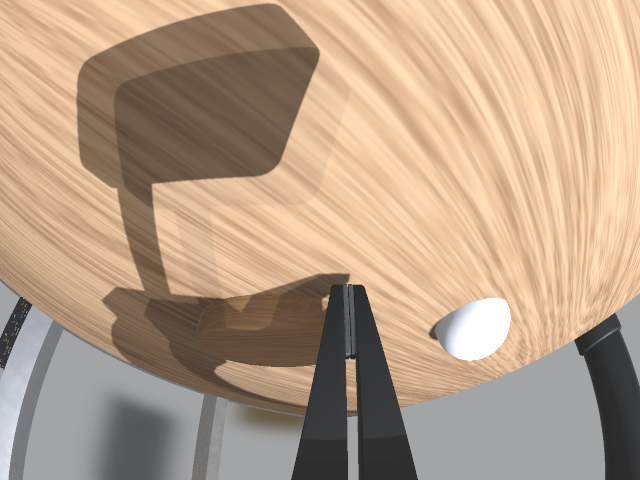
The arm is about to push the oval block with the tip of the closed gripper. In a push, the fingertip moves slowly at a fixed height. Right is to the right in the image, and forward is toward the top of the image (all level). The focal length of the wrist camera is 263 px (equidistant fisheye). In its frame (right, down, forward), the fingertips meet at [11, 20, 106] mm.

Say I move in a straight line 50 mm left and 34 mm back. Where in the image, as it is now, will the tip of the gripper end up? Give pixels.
[245, 321]

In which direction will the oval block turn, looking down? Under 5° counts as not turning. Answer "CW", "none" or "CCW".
CCW

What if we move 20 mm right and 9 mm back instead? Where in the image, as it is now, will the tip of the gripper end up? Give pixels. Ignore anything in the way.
[391, 298]

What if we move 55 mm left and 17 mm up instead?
[207, 318]
